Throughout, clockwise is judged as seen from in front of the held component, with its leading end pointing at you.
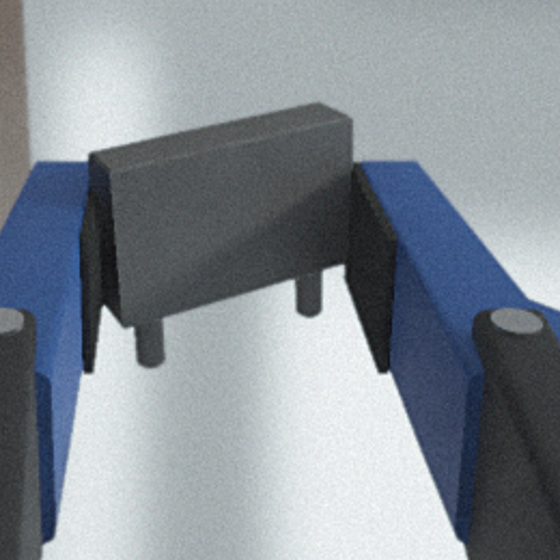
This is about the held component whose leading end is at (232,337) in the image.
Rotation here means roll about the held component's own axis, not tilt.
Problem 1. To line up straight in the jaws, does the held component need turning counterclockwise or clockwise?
counterclockwise
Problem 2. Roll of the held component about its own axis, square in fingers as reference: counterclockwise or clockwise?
clockwise
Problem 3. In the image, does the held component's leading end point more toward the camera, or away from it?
away
